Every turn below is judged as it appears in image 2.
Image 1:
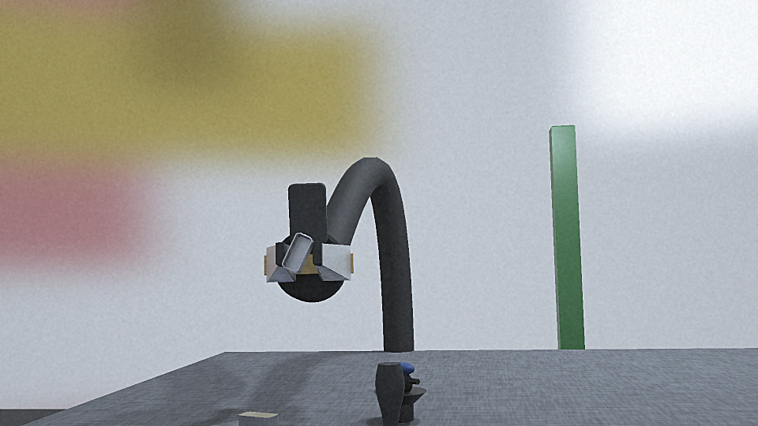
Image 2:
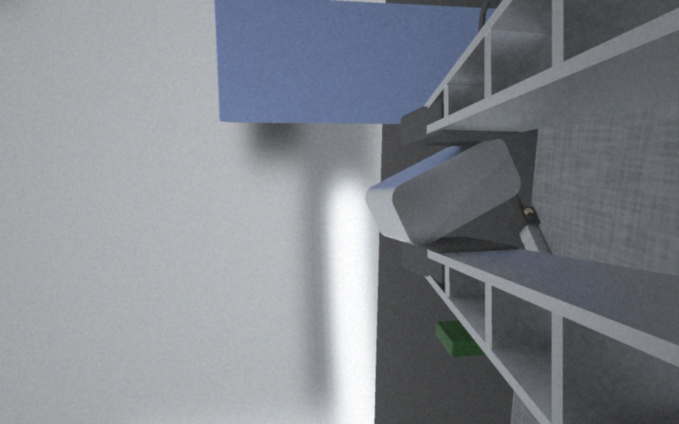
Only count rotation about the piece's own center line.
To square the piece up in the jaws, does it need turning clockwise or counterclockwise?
Clockwise
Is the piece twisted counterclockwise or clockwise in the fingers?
Counterclockwise
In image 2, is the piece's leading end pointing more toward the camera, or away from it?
Away
